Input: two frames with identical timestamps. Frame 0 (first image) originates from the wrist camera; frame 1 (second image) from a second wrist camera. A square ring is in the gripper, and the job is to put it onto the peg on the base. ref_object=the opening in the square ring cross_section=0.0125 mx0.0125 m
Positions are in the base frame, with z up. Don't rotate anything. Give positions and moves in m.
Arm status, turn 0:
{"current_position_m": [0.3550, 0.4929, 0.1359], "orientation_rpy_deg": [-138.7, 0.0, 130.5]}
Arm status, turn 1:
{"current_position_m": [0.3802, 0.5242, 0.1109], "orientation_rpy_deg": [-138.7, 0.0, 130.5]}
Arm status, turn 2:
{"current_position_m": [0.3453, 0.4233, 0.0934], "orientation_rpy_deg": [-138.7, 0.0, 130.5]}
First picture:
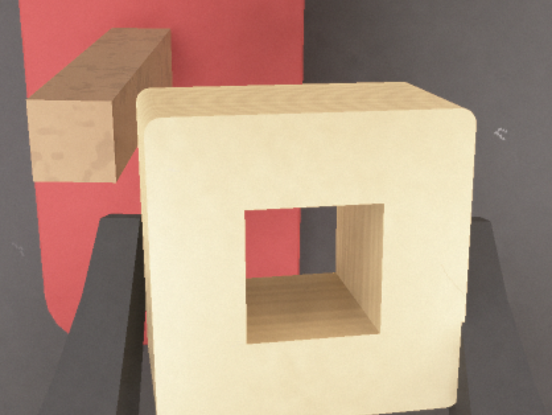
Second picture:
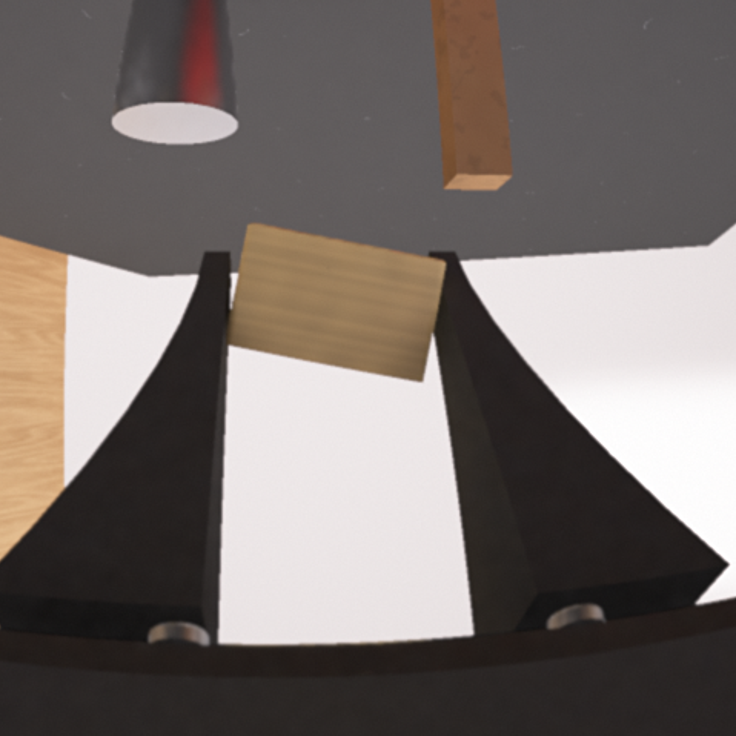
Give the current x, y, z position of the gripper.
[0.3453, 0.4233, 0.0934]
